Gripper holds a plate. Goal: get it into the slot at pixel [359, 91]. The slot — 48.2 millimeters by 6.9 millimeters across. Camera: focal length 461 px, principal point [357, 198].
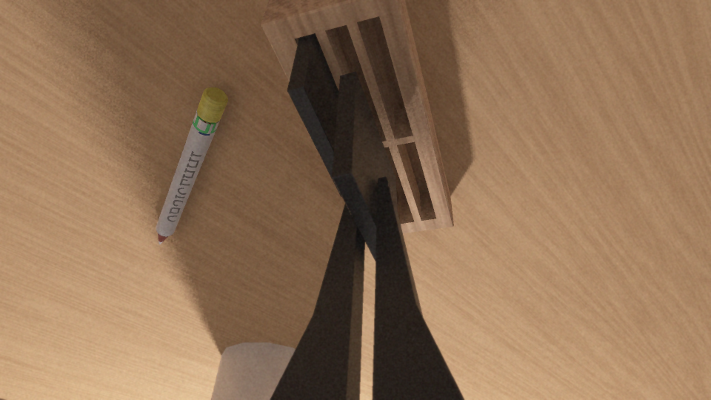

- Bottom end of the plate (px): [370, 131]
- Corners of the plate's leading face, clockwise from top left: [340, 75], [356, 70], [395, 177], [382, 180]
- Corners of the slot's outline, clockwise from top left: [325, 30], [346, 24], [386, 140], [368, 144]
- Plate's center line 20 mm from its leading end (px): [370, 175]
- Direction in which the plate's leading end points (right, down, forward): [0.02, -0.75, 0.67]
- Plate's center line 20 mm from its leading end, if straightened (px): [369, 176]
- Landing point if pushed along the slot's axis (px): [371, 105]
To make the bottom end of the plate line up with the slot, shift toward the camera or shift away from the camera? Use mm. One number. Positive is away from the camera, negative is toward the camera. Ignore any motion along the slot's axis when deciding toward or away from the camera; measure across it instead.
-5.4
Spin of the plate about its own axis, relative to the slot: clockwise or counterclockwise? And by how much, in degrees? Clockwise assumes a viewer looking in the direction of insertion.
Counterclockwise, 1.0°
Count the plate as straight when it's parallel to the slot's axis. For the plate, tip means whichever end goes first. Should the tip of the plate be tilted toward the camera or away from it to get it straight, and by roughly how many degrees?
Toward the camera, 1.7°
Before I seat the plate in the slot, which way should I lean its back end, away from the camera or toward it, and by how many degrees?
Away from the camera, by 1.7 degrees.
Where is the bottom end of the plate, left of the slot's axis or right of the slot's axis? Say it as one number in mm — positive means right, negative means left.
4.6
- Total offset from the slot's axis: 7.1 mm
